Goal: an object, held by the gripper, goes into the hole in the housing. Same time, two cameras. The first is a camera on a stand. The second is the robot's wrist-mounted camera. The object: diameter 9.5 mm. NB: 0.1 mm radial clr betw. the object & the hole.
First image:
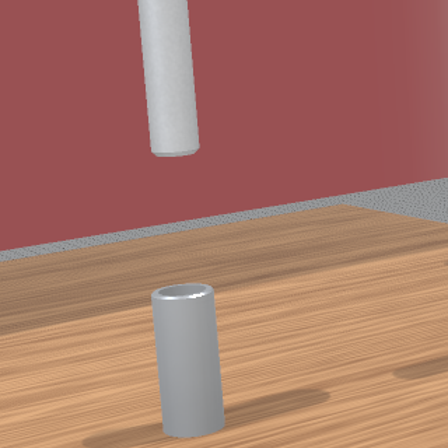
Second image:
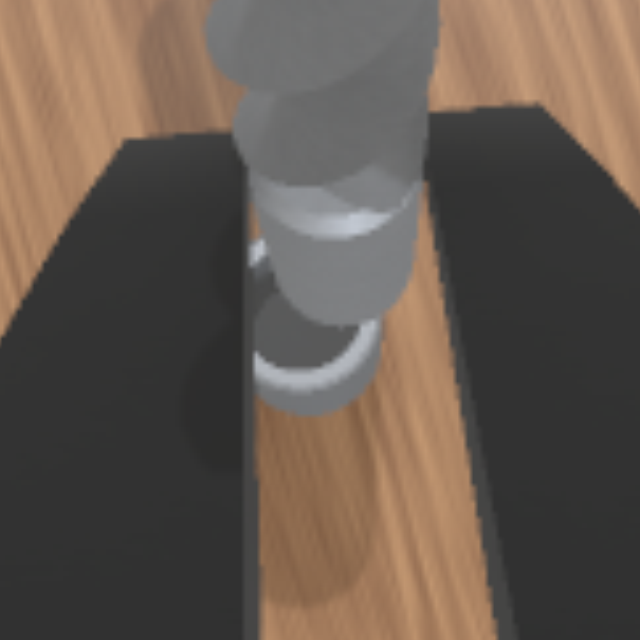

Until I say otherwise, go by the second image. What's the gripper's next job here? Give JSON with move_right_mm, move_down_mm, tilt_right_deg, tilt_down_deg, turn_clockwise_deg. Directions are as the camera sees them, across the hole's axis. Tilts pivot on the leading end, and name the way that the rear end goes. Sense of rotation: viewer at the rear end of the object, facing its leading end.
{"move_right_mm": -3.6, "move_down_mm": 0.5, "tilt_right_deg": 0, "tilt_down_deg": 0, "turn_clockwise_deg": 0}
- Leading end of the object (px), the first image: (175, 154)
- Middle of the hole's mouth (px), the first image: (182, 290)
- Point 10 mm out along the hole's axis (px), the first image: (178, 241)
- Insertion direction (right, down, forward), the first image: [0.06, 0.99, 0.15]
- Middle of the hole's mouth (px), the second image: (299, 307)
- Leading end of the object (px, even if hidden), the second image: (343, 256)
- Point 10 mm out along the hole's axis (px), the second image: (296, 293)
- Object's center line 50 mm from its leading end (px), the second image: (332, 136)
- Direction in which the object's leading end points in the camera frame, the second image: [-0.05, 0.17, 0.98]
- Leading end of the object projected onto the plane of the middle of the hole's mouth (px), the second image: (347, 300)
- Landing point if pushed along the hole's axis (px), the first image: (187, 293)
